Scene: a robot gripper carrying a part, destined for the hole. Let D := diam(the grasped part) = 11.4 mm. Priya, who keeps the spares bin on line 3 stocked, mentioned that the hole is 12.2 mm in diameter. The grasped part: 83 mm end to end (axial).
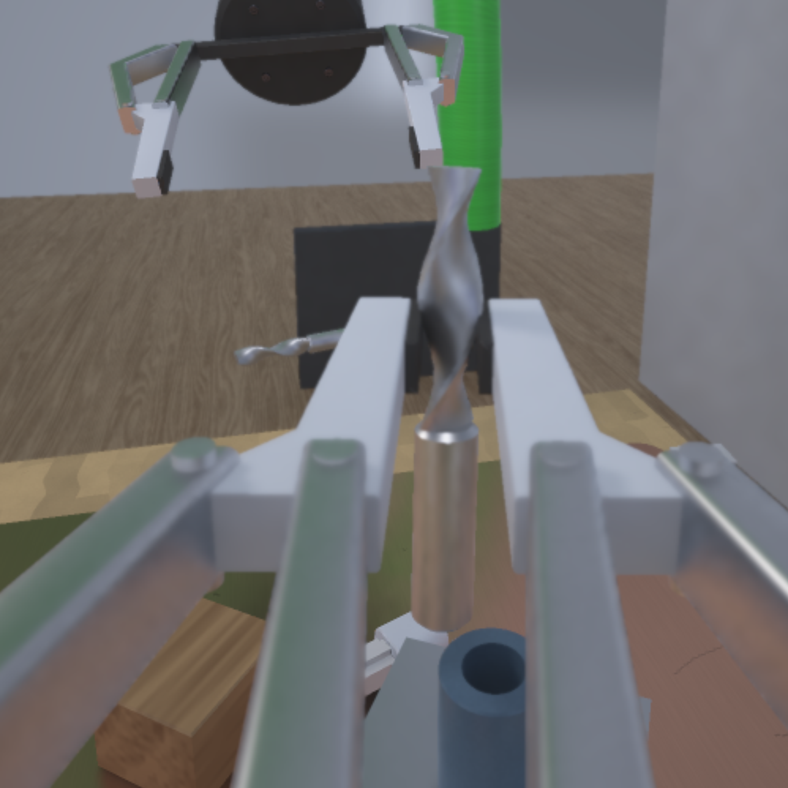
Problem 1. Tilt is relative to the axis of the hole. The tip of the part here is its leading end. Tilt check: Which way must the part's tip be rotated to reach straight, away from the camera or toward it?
The tip must be rotated 6.1° away from the camera.
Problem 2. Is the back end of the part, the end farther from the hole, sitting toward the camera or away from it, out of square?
Away from it
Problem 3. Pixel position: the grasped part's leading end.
(442, 616)
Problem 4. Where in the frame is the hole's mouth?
(493, 667)
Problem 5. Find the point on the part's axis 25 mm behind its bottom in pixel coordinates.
(445, 487)
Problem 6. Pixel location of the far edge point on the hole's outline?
(493, 642)
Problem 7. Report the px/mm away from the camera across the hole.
4.2
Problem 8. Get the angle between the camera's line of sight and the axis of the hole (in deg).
46.6 deg
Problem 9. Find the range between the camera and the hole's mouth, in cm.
16.6 cm
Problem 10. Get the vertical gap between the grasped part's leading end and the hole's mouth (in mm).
10.8 mm
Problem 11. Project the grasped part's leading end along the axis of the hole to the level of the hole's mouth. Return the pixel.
(441, 665)
